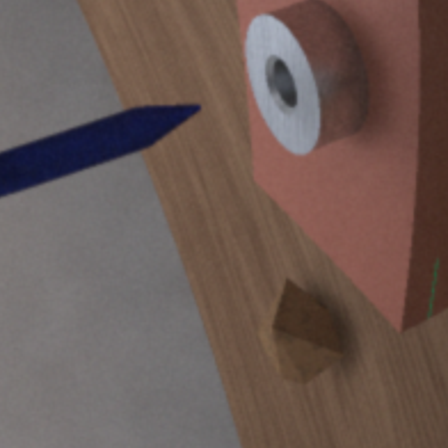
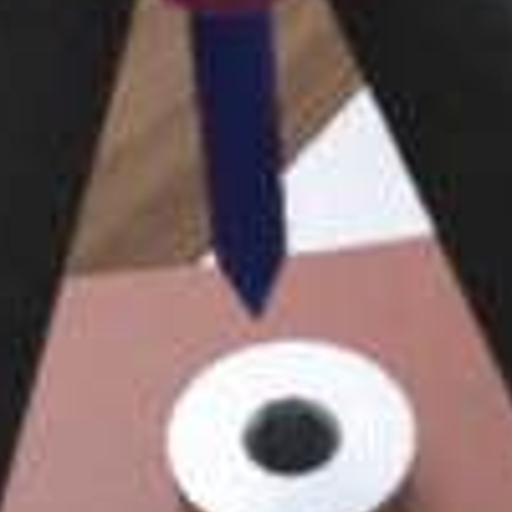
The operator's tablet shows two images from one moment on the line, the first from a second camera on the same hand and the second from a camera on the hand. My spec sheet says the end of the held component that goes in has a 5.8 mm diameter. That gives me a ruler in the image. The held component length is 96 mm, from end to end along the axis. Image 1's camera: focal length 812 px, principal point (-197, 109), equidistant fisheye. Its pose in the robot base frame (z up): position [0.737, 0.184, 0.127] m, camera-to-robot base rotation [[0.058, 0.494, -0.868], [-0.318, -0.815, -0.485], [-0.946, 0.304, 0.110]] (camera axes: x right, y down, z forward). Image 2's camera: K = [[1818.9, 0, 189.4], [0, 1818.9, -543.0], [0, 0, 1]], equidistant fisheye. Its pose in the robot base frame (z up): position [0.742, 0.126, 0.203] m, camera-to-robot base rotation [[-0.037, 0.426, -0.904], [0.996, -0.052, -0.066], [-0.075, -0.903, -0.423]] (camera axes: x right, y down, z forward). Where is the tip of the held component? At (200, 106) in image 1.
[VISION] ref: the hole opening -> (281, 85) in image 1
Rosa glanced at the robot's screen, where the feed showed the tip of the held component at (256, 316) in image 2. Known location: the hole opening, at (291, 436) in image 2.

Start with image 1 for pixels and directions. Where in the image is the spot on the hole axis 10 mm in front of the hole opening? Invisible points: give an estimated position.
(217, 108)

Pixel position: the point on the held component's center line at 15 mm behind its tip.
(100, 141)

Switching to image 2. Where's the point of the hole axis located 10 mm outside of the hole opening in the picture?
(286, 365)

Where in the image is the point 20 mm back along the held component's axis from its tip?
(241, 146)

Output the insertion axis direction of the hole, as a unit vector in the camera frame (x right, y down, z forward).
[0.08, 0.90, 0.42]

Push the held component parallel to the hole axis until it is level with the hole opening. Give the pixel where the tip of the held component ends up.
(263, 392)

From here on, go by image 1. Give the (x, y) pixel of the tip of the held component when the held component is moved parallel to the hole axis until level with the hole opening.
(264, 83)

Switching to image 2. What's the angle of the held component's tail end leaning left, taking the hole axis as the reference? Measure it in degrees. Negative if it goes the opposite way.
0

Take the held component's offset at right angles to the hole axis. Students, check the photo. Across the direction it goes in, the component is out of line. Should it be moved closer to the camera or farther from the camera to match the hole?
Closer

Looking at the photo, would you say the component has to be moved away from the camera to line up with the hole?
No

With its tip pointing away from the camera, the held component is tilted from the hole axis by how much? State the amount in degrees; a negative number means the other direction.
0
